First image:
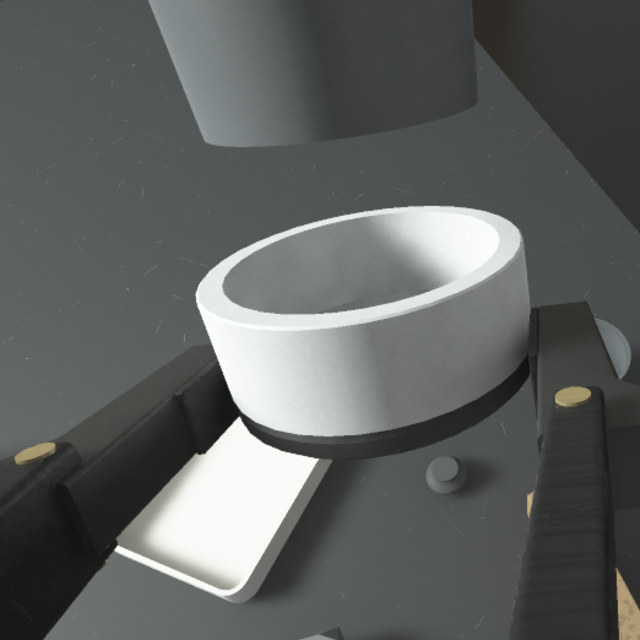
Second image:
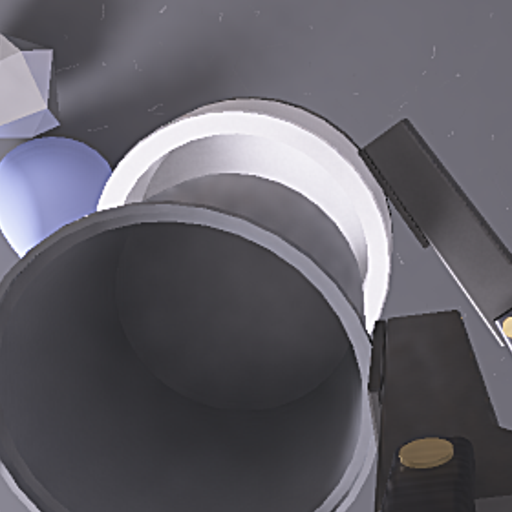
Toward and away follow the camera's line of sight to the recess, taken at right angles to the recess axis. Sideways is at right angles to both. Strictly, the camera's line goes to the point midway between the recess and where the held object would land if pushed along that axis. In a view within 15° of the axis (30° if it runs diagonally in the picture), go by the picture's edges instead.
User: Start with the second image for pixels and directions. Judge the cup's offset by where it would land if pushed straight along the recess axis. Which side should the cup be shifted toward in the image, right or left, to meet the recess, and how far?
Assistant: Left, 2.8 mm
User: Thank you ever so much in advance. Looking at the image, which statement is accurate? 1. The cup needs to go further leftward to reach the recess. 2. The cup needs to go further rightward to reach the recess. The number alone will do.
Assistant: 1
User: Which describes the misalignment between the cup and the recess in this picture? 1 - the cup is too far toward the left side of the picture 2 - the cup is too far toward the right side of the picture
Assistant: 2
